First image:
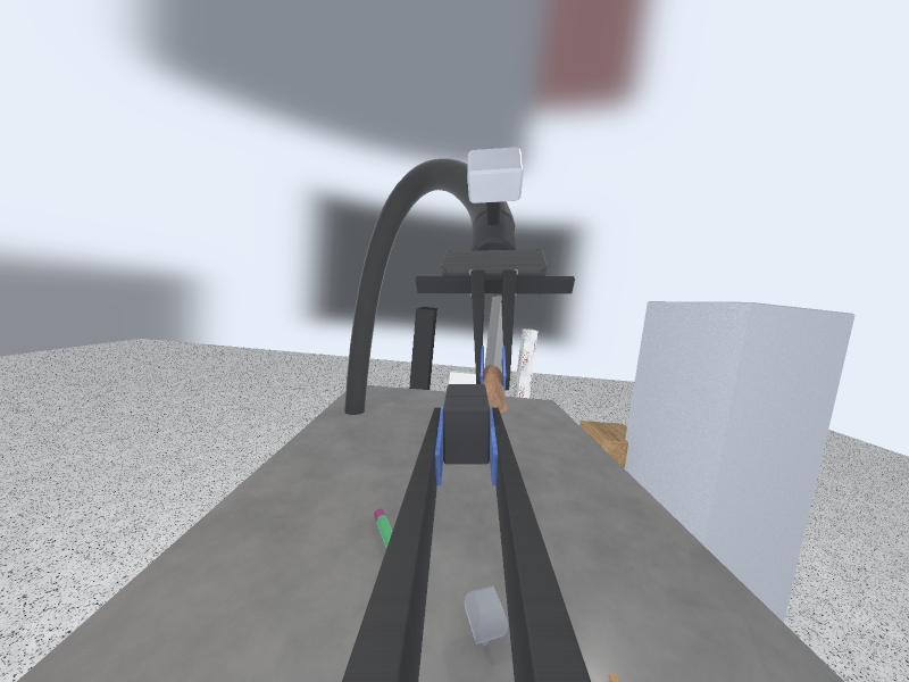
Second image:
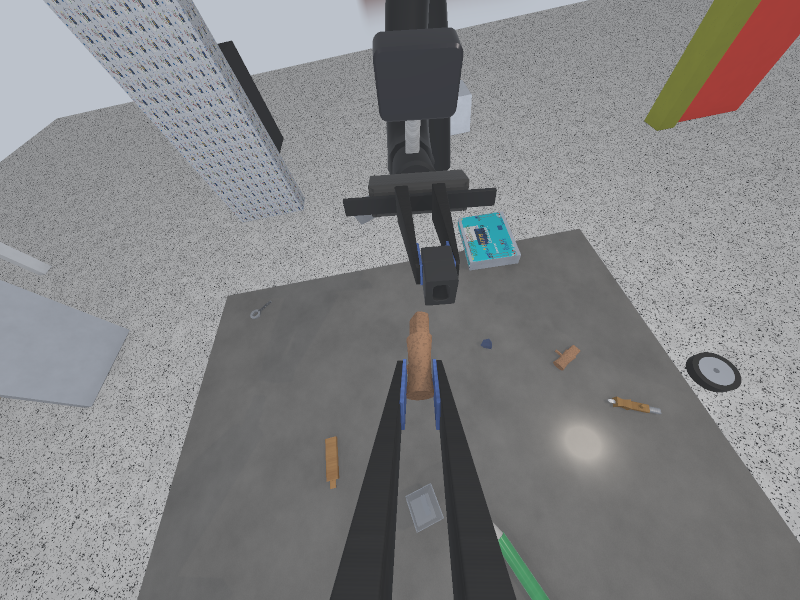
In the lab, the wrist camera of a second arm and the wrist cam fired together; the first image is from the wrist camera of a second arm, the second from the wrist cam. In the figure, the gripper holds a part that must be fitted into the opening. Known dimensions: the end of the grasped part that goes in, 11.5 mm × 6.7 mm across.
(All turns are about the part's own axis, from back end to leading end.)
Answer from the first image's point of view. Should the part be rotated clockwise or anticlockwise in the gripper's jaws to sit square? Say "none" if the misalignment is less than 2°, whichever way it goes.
clockwise
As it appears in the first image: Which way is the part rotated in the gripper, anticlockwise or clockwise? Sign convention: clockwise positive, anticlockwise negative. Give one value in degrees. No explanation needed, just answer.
-23
